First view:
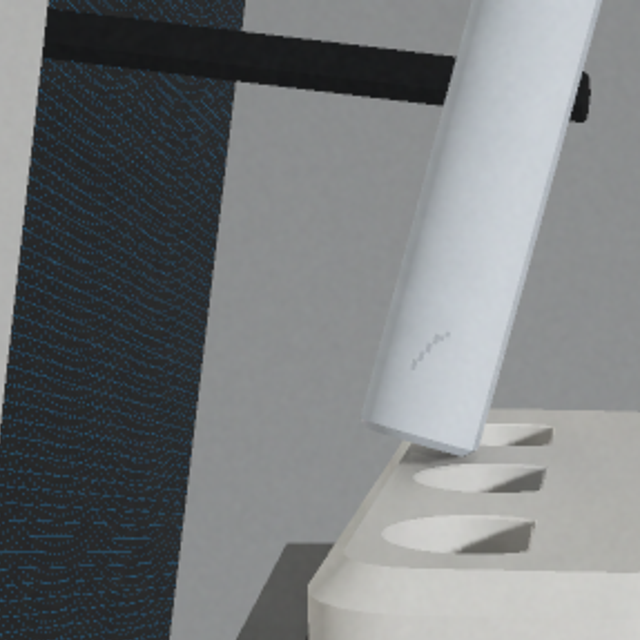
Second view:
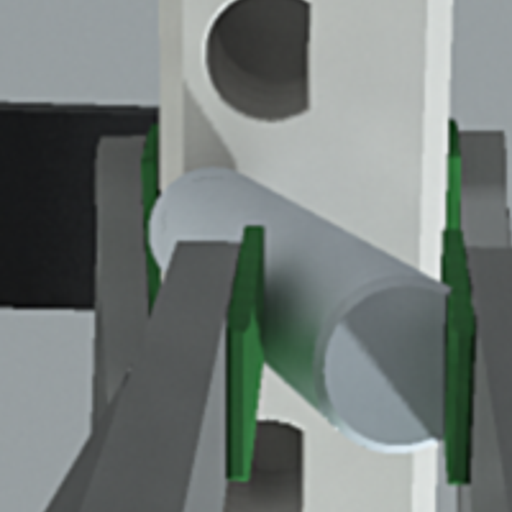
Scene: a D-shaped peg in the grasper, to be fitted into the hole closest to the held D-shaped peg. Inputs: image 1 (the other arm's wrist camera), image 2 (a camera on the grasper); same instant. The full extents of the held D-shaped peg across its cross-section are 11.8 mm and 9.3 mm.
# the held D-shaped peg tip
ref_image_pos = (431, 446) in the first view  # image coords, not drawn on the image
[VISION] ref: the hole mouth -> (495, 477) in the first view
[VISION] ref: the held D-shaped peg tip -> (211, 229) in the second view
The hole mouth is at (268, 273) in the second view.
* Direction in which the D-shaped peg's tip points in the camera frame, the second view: [-0.23, -0.17, 0.96]
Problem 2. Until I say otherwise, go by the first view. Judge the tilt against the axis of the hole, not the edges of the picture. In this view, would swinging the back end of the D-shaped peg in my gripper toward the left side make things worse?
No
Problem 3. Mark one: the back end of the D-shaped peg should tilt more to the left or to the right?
left
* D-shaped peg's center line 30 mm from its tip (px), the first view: (535, 64)
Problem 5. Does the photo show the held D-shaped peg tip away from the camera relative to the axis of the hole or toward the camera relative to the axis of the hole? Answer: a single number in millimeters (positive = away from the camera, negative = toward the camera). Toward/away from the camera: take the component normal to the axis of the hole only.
5
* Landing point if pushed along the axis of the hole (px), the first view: (431, 465)
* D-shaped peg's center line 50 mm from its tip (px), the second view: (342, 323)
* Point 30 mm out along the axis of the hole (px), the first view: (499, 63)
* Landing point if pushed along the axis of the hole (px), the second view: (212, 225)
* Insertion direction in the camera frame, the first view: [-0.01, 0.96, 0.27]
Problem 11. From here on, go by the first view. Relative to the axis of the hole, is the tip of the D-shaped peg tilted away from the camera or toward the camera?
Toward
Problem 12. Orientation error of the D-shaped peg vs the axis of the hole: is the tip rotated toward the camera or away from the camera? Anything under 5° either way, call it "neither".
Toward
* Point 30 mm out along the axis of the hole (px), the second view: (253, 386)
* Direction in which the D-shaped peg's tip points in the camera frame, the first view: [-0.27, 0.96, 0.12]
